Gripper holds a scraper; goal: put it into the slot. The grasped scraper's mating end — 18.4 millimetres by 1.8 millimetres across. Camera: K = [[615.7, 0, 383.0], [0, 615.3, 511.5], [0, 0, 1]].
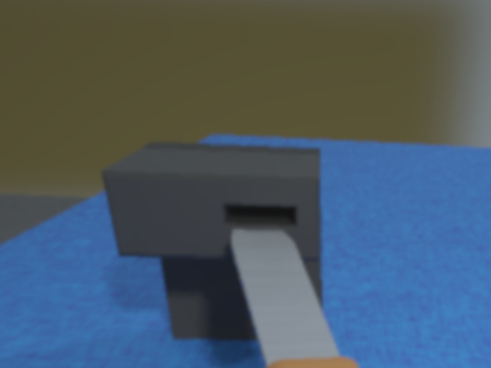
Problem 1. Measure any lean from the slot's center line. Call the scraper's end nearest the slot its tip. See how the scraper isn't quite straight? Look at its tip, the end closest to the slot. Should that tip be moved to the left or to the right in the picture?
Right

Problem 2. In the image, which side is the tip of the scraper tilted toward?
Left

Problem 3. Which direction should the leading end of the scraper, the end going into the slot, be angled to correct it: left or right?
right

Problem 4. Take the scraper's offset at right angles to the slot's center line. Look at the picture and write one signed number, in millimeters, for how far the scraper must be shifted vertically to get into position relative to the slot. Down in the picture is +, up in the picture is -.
-2.2 mm

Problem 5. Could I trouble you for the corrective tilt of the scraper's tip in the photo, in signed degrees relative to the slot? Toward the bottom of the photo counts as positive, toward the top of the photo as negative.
+16°

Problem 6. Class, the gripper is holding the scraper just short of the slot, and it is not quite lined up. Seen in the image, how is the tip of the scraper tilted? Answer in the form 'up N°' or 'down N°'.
up 16°

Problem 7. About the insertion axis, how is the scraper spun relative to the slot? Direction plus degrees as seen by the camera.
CW 5°

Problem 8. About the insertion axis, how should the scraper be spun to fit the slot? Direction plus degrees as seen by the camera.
CCW 5°
